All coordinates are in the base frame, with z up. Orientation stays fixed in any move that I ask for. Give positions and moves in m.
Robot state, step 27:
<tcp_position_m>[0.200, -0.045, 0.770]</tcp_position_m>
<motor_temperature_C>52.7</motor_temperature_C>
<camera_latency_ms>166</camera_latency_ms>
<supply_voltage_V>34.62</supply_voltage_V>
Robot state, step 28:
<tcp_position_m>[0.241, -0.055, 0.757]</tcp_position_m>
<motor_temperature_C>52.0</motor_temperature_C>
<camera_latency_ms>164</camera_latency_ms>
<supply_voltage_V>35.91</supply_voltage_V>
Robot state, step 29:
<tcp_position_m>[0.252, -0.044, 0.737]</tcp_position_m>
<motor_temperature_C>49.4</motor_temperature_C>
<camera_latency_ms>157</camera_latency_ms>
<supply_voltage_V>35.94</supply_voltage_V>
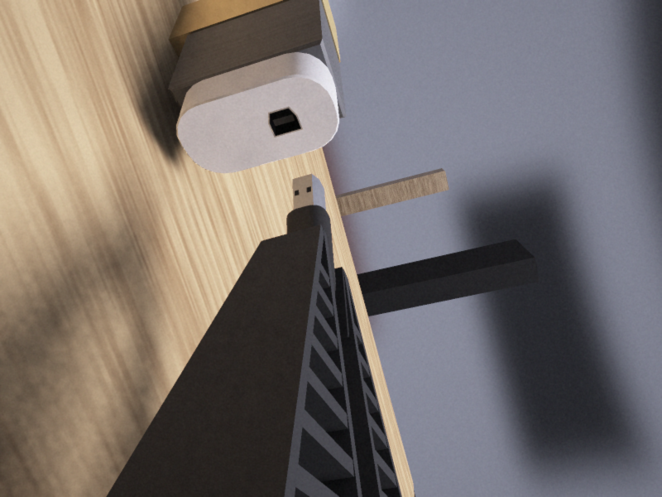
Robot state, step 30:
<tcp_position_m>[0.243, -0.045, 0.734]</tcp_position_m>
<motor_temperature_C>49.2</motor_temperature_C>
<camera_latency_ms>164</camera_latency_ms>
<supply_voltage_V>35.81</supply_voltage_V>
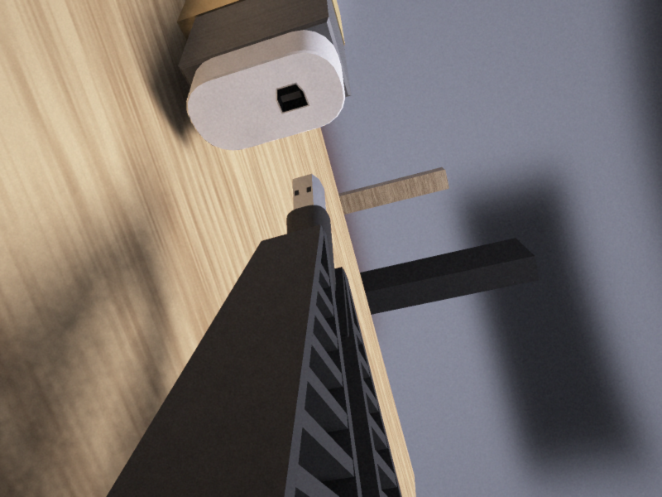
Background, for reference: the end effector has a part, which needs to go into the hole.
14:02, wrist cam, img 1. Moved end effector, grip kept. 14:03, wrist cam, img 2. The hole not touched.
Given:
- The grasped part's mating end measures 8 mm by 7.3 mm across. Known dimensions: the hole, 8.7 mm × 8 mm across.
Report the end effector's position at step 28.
[0.241, -0.055, 0.757]
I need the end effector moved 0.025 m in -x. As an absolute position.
[0.218, -0.045, 0.734]
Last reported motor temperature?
49.2 C
